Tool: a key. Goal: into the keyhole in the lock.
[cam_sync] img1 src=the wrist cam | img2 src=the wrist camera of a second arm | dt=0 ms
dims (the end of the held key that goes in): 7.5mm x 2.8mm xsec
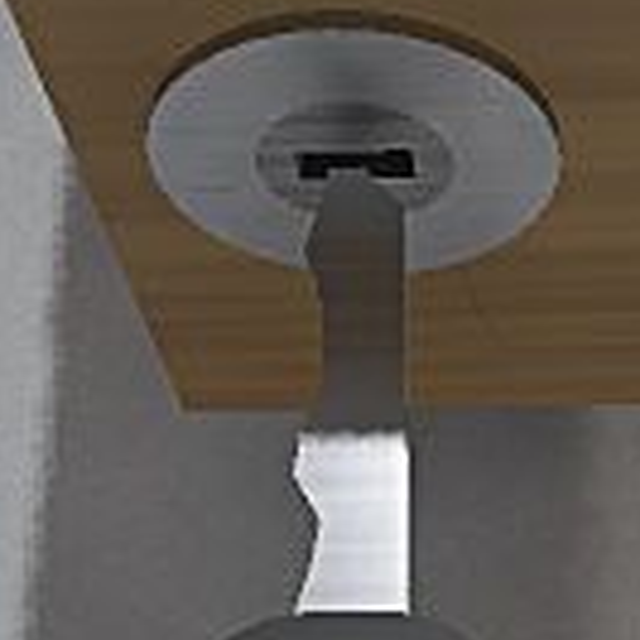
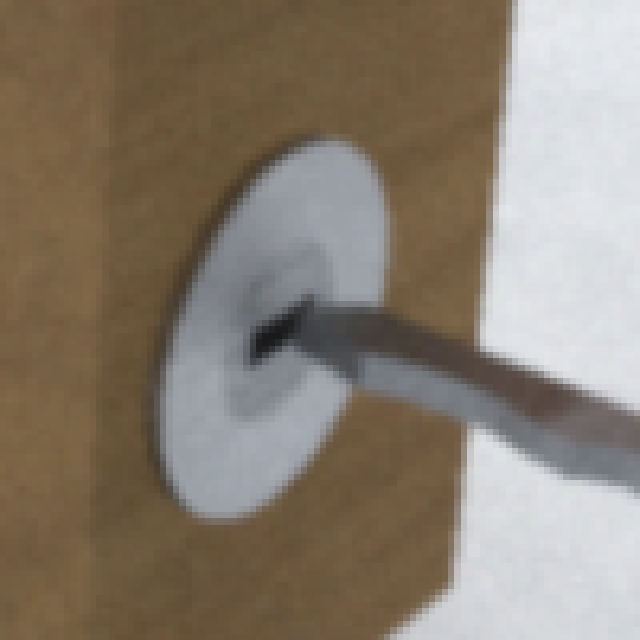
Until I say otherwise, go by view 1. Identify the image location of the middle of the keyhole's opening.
(355, 164)
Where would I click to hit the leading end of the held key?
(347, 179)
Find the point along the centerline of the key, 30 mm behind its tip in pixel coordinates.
(347, 598)
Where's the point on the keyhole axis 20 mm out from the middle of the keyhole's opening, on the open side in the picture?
(345, 426)
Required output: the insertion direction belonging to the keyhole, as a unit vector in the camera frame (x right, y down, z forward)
[0.00, -0.93, 0.37]
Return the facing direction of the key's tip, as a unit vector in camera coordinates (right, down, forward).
[-0.03, -0.94, 0.34]
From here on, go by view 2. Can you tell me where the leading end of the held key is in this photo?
(304, 326)
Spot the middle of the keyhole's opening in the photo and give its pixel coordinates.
(279, 332)
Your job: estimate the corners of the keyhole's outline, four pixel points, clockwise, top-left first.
(248, 332), (312, 291), (309, 331), (245, 373)
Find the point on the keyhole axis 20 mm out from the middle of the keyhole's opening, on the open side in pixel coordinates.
(530, 431)
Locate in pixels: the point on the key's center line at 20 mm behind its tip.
(562, 430)
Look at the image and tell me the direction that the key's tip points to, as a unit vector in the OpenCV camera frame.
[-0.78, -0.30, 0.54]
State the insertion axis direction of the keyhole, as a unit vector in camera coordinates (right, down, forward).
[-0.77, -0.28, 0.58]
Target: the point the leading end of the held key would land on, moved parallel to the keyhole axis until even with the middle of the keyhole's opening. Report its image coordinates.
(278, 316)
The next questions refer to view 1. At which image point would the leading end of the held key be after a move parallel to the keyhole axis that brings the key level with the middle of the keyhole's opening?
(348, 152)
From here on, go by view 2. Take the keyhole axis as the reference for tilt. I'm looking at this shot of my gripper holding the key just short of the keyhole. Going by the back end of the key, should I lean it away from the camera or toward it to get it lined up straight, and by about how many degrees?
Toward the camera, 2°
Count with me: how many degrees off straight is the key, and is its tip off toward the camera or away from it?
2 degrees, toward the camera.
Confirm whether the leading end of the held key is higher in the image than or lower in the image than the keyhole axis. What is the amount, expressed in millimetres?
Higher, 1.0 mm
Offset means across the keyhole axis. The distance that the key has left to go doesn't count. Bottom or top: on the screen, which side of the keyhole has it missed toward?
top
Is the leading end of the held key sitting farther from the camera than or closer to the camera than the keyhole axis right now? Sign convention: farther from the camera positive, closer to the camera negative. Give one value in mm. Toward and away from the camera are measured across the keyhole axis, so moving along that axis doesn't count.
-1.0
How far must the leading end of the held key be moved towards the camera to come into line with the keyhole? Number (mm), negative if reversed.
-1.0
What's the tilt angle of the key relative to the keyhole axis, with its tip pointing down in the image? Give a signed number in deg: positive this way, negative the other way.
-1
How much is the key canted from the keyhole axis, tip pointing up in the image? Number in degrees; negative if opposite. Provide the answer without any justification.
+1
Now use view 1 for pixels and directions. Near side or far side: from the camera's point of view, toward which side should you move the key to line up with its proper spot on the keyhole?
Far side
